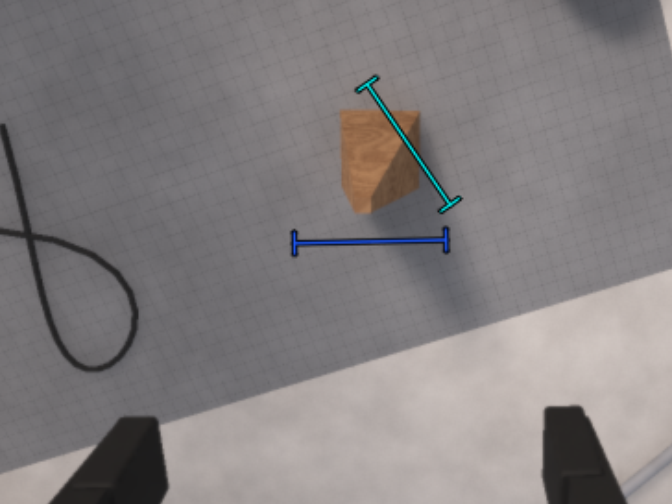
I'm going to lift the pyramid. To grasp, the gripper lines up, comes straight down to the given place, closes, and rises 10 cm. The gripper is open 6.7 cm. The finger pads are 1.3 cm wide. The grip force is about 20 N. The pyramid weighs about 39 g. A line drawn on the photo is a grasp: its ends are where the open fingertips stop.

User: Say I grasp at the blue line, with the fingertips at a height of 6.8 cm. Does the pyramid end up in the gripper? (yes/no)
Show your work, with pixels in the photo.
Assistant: Open fingertips: [294, 243] and [446, 240]
Way in: clear.
Between the pads: nothing. They close 1.1 cm to the side of it.
Answer: no
